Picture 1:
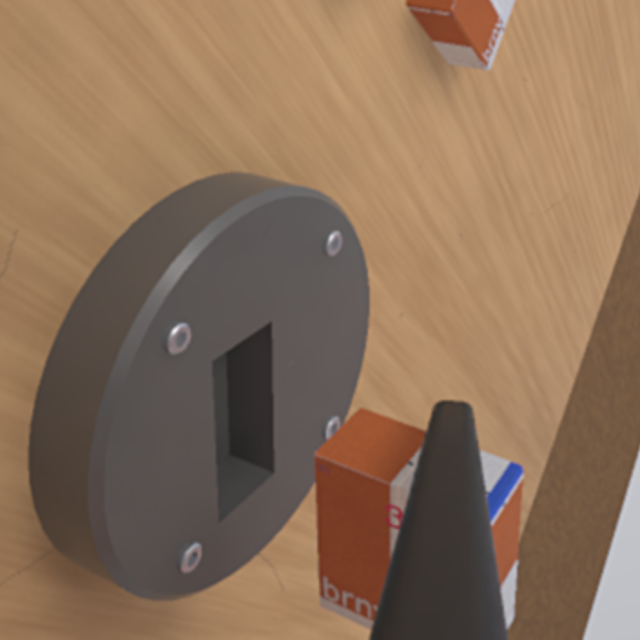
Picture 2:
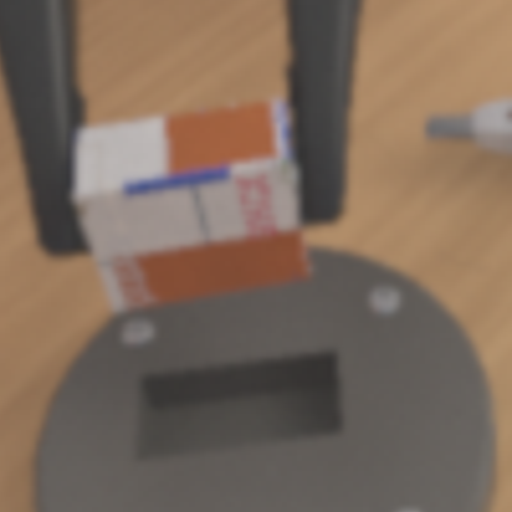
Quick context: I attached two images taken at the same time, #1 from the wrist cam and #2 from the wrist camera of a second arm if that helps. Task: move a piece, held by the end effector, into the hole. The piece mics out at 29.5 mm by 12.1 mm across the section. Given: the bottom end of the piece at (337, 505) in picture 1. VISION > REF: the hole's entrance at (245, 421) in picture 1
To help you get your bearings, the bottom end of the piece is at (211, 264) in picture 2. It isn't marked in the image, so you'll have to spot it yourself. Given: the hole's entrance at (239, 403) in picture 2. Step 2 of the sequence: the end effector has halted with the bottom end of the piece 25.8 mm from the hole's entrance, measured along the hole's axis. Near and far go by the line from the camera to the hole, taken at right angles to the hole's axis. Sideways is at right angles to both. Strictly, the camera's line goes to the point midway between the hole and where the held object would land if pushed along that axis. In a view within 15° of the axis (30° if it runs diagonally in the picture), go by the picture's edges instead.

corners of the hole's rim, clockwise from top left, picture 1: (211, 361), (272, 320), (274, 473), (218, 523)
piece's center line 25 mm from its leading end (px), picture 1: (480, 564)
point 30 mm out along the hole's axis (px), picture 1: (391, 478)
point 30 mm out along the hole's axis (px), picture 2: (210, 297)
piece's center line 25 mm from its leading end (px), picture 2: (184, 160)
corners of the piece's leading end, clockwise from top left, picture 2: (118, 251), (300, 221), (306, 278), (118, 310)
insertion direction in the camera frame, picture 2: [0.02, 0.73, 0.69]
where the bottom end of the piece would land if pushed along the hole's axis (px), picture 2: (235, 355)
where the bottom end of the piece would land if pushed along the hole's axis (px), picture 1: (209, 452)
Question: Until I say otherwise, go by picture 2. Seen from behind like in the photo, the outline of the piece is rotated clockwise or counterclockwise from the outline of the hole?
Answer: counterclockwise
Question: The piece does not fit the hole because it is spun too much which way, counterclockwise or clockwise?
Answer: counterclockwise
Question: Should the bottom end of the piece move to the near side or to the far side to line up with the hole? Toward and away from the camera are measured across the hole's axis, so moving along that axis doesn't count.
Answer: near side
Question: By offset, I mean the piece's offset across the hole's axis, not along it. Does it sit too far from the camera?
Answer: Yes.
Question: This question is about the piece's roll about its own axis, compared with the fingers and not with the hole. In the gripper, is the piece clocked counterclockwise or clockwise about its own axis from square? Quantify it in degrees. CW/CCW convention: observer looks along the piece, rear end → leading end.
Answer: counterclockwise, 3°
